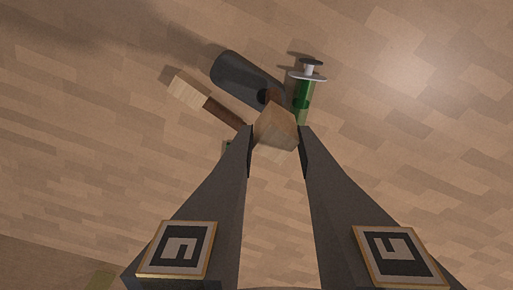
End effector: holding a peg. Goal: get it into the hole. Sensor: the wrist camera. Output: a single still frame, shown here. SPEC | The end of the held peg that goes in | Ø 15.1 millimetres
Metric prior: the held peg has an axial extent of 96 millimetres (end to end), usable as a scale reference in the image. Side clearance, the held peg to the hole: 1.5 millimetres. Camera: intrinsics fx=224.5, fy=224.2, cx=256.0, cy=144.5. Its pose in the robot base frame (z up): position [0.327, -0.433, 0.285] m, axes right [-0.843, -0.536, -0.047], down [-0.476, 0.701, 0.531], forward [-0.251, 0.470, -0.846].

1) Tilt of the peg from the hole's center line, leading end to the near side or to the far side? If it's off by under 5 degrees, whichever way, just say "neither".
neither
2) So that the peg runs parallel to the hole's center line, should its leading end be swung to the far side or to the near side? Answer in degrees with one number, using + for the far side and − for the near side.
0
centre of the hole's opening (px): [264, 97]
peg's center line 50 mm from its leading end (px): [274, 115]
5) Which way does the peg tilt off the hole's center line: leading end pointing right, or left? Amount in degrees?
0 degrees
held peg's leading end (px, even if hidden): [273, 94]
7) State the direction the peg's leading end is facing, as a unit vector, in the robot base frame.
[0.00, 0.00, -1.00]
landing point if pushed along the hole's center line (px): [272, 88]
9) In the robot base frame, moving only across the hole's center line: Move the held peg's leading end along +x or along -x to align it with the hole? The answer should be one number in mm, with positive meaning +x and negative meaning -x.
2.1
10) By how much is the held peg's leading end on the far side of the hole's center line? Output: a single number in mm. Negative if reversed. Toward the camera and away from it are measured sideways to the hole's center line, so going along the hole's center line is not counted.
-9.5
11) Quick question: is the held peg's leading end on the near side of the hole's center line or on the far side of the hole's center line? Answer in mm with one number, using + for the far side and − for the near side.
-9.5
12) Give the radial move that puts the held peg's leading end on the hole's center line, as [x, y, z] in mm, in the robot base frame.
[2.1, 12.8, 0.0]
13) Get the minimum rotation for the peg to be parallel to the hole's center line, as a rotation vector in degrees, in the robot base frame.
[0, 0, 0]
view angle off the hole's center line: 20 degrees
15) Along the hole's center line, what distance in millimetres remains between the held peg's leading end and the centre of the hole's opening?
Unclear from this far: probably 0 to 25 mm. A closer look would help.
